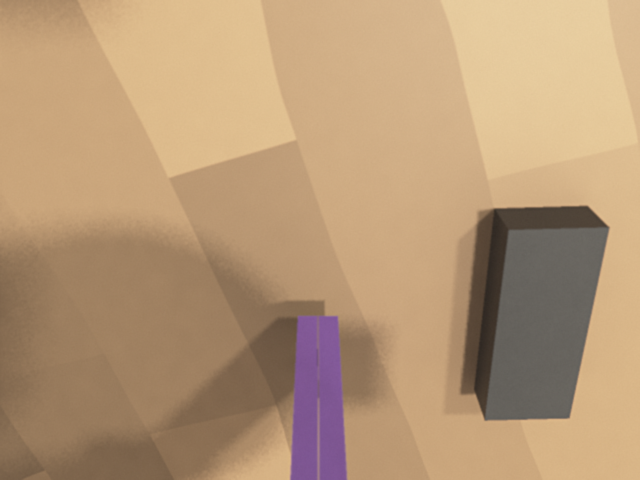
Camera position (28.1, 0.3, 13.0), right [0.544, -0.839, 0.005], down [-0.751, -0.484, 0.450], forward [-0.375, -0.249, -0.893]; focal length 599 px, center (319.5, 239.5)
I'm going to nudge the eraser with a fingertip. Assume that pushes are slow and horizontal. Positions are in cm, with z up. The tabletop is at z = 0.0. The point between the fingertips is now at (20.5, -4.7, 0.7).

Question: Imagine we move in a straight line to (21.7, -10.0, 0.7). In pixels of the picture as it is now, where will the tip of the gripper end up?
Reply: (512, 401)

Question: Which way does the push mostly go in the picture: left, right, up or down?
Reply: right

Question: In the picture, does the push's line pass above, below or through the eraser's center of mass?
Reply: Below it

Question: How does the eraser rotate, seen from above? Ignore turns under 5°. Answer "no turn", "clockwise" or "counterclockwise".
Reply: counterclockwise
